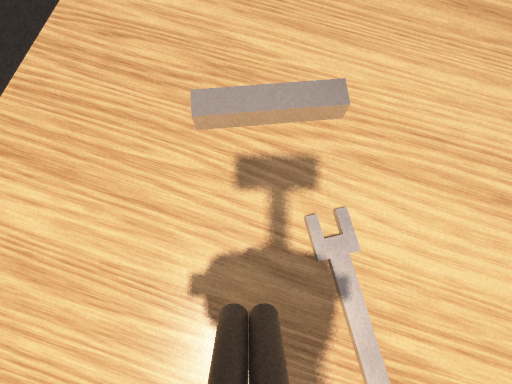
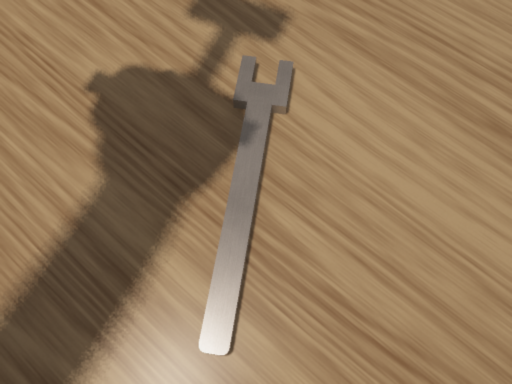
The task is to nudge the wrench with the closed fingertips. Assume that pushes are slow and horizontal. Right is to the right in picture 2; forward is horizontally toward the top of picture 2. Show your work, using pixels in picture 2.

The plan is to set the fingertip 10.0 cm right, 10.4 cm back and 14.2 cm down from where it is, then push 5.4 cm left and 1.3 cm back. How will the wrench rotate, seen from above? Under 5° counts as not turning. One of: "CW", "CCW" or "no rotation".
Center of mass: (246, 175)
Path: (272, 244) to (190, 263)
Looking along the push, its line passes 5.3 cm left of the center of mass.
Pushing on the left turns it clockwise.
Answer: CW
